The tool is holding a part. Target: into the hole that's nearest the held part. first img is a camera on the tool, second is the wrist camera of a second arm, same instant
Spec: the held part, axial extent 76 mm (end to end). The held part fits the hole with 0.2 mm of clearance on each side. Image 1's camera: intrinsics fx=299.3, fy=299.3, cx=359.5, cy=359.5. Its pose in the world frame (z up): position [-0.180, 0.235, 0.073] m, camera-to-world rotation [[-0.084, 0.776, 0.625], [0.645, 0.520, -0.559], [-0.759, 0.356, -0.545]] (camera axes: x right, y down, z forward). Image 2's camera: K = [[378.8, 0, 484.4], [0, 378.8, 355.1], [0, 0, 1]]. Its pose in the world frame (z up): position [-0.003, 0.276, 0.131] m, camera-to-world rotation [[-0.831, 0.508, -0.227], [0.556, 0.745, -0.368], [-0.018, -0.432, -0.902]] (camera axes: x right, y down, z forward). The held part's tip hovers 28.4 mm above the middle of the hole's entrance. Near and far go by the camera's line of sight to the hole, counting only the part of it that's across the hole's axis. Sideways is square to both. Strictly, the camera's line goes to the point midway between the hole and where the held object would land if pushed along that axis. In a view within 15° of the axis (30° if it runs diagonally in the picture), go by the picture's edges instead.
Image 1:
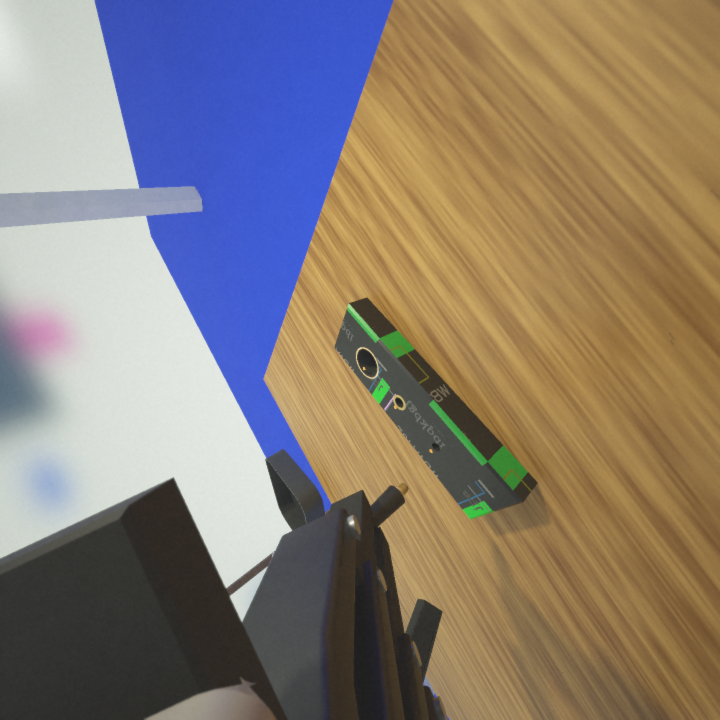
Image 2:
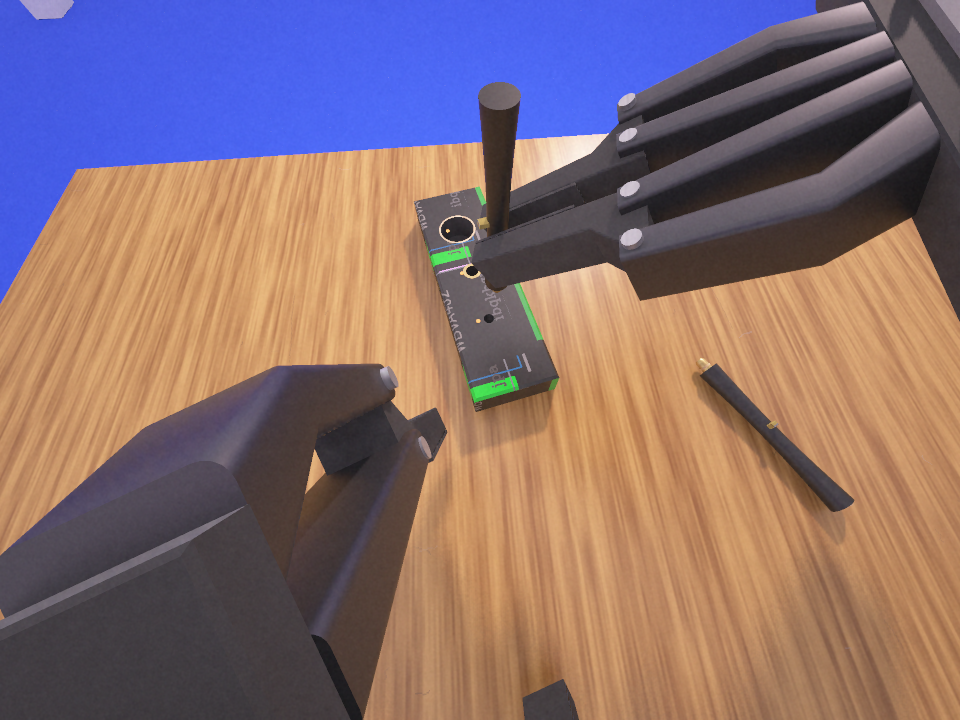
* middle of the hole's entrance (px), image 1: (436, 447)
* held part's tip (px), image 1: (405, 486)
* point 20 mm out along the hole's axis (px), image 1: (409, 469)
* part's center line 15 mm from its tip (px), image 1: (381, 508)
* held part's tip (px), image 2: (496, 289)
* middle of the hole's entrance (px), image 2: (489, 318)
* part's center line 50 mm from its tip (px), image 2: (498, 190)
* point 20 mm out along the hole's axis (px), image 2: (488, 293)
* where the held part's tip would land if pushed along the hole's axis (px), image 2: (496, 324)
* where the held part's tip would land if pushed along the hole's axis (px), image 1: (444, 452)
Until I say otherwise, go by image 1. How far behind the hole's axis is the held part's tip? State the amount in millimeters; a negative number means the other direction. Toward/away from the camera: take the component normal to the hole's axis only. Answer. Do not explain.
-2.0
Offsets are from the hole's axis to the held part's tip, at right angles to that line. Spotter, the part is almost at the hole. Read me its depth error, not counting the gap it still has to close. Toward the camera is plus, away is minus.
+2.0 mm
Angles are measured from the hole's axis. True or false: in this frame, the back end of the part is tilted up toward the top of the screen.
False
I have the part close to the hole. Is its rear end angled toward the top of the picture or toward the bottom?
Bottom
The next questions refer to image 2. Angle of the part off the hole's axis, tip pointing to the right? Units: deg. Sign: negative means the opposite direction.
0
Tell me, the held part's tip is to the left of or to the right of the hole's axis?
right
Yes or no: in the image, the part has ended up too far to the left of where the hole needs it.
No
